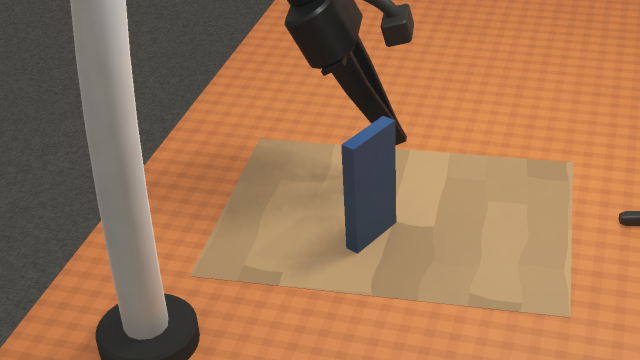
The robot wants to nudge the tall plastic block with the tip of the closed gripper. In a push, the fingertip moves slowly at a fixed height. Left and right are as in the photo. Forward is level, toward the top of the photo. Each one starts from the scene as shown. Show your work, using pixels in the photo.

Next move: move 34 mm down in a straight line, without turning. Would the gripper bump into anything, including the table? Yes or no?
Path of the gripper's tip: (397, 142) to (398, 169)
Height above the table: 49 mm to 15 mm
Nothing is in the way.
Answer: No

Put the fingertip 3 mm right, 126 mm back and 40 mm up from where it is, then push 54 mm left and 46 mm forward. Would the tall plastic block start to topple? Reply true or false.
Center of mass: (370, 185)
Path: (409, 178) to (349, 153)
The push is 89 mm up, and the edge of the base is 7 mm past the center of mass.
Tipping takes table friction over about 0.1, and most tables have more.
Answer: true

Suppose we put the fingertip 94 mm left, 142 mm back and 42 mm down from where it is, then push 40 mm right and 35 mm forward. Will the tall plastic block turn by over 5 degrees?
Center of mass: (370, 185)
Path: (309, 262) to (350, 238)
Looking along the push, its line passes 4 mm left of the center of mass.
That leaves almost no lever to turn it.
Answer: No

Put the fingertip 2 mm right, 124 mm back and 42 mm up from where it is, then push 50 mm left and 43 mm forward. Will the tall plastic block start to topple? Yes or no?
Center of mass: (370, 185)
Path: (408, 175) to (353, 152)
The push is 91 mm up, and the edge of the base is 7 mm past the center of mass.
Tipping takes table friction over about 0.1, and most tables have more.
Answer: Yes
